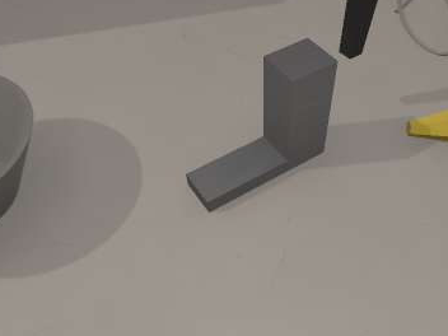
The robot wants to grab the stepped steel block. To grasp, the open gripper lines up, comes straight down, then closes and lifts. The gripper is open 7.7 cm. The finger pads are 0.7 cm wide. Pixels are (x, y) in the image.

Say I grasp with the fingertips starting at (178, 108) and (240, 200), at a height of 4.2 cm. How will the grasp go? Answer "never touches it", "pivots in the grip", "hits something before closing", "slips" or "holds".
never touches it
